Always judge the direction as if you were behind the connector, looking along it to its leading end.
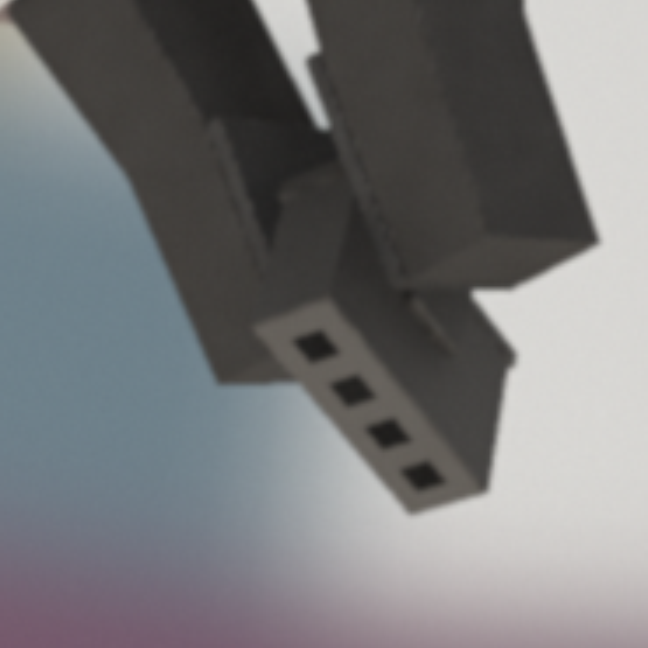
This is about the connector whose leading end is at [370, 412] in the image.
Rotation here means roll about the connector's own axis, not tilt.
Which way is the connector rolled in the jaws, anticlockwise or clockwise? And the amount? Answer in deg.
anticlockwise, 8°
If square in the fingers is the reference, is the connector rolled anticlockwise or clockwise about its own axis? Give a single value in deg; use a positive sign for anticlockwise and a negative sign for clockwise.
8
